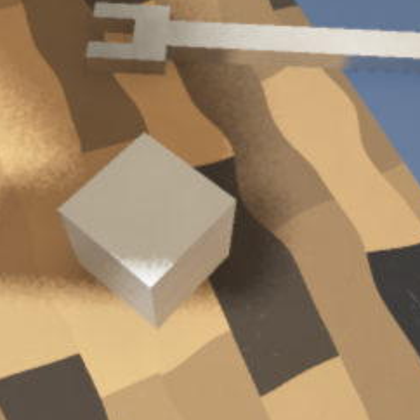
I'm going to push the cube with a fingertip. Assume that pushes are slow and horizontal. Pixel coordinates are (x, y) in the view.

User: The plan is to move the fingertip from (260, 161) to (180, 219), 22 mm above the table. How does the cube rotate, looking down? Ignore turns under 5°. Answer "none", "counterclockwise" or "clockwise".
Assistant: none
